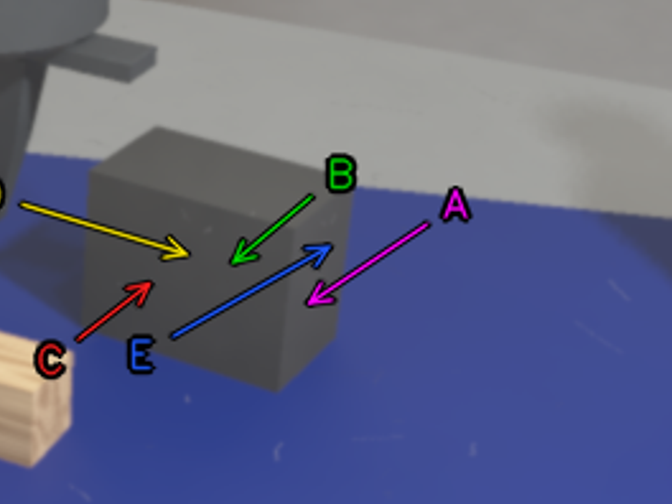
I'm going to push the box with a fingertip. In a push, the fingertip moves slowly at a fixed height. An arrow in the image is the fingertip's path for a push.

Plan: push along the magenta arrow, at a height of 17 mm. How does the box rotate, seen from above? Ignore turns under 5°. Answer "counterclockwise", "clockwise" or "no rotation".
clockwise

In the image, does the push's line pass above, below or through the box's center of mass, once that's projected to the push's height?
Below it

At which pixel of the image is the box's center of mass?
[214, 255]

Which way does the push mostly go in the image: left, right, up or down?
left

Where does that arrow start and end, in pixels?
From [426, 224] to [309, 302]
